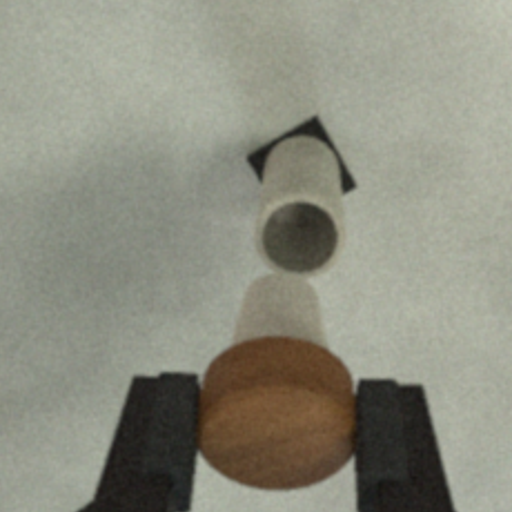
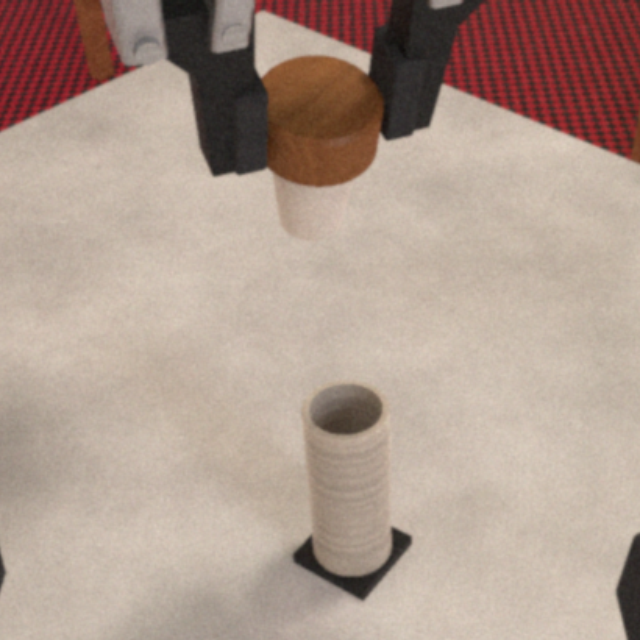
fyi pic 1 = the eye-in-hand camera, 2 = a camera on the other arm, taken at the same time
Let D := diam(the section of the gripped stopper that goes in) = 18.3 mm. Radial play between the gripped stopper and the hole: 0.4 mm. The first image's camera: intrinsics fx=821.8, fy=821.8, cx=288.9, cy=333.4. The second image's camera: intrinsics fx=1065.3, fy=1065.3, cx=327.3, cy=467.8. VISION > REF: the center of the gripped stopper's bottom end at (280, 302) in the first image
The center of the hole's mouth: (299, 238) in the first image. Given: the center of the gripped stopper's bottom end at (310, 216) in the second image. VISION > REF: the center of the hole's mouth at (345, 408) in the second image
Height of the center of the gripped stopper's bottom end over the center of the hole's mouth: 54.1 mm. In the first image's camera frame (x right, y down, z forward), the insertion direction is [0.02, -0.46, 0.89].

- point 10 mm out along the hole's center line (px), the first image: (299, 253)
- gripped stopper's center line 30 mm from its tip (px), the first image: (276, 424)
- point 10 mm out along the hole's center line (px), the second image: (344, 379)
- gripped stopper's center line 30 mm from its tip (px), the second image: (318, 113)
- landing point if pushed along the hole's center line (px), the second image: (322, 393)
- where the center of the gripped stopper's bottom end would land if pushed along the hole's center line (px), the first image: (287, 207)

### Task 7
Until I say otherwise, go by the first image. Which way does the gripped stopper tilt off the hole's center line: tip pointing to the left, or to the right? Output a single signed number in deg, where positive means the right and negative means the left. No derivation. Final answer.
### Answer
-1.1

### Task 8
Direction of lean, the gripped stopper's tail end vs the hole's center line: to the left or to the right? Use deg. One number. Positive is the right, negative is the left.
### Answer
+1.1

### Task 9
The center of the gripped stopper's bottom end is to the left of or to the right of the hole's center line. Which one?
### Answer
left

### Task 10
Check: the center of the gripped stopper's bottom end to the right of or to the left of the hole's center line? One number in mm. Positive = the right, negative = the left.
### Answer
-3.4

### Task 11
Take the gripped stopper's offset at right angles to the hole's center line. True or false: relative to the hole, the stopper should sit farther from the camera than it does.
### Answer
True

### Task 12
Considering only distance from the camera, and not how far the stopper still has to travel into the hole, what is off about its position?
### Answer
It is too close to the camera

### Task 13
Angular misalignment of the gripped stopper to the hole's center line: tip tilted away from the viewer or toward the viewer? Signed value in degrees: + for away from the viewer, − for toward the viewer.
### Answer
-15.6

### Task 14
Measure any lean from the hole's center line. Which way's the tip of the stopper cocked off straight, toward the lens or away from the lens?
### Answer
Toward

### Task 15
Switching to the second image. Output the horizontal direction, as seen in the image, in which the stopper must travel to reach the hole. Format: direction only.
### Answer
right

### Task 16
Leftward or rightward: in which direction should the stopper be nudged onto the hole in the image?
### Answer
Rightward

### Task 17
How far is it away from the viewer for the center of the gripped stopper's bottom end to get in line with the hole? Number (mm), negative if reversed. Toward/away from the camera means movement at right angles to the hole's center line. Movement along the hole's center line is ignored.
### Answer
-6.4
